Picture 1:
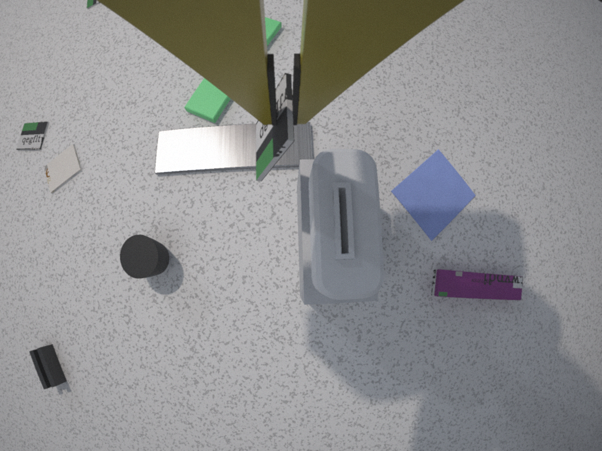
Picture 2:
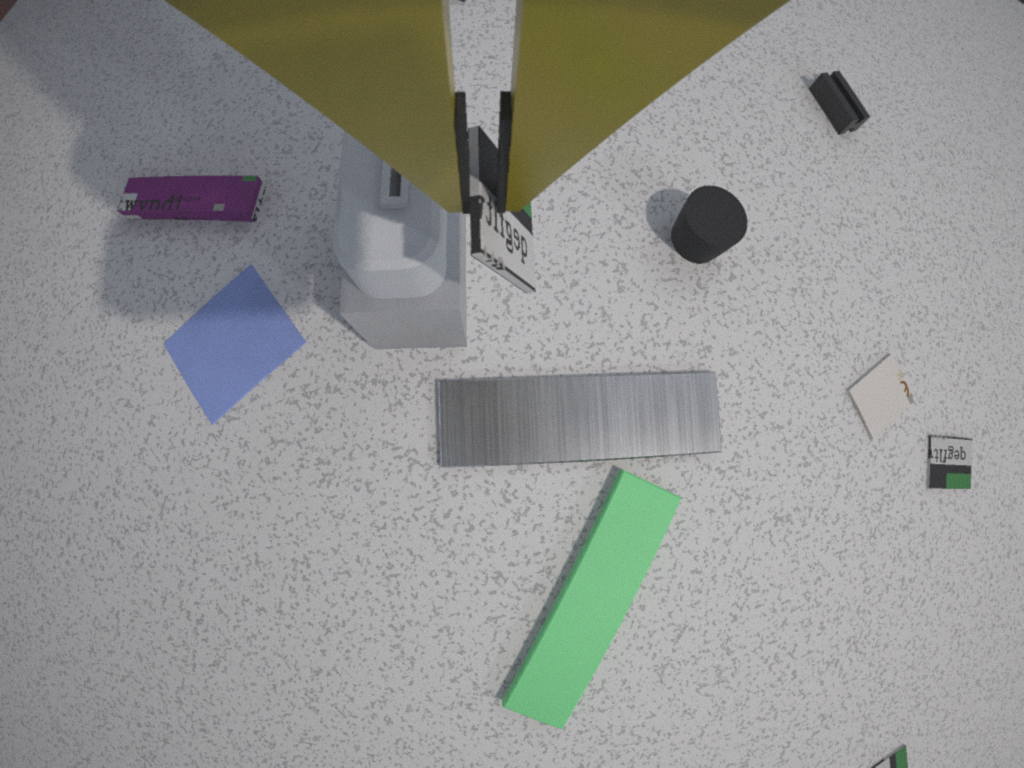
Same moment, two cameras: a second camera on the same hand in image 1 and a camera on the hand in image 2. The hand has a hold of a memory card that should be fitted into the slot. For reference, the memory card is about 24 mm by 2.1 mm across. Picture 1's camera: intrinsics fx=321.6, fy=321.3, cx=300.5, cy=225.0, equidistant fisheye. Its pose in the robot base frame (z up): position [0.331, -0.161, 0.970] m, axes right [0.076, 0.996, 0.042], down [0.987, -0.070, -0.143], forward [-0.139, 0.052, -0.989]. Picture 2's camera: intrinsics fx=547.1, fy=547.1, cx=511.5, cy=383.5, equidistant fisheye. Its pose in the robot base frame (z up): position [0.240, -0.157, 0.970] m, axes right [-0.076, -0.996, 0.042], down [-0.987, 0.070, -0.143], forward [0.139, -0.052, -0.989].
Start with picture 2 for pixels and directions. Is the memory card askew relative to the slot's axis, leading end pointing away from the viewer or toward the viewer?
away

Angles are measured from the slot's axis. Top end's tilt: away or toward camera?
toward

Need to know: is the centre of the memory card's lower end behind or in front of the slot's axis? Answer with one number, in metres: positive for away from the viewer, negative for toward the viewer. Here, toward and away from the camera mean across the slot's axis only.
-0.029

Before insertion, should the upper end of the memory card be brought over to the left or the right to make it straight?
right

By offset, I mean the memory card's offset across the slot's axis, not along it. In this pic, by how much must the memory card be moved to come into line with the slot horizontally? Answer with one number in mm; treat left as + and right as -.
+28 mm

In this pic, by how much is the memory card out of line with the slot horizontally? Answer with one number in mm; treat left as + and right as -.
-28 mm

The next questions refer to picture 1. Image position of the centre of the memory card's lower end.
(258, 151)

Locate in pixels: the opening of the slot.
(343, 219)

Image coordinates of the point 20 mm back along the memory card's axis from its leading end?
(276, 124)

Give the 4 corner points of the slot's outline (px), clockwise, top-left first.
(338, 187), (345, 187), (349, 253), (341, 253)

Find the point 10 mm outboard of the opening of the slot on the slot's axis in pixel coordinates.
(349, 215)

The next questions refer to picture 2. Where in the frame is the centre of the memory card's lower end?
(528, 240)

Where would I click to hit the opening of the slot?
(396, 152)

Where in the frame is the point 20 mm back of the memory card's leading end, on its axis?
(498, 210)

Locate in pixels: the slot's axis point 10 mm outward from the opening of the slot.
(390, 129)

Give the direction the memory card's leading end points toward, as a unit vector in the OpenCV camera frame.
[0.31, 0.04, 0.95]

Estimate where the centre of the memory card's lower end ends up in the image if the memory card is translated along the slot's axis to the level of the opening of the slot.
(527, 245)

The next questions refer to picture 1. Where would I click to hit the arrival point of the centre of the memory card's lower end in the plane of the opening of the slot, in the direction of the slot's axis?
(259, 154)
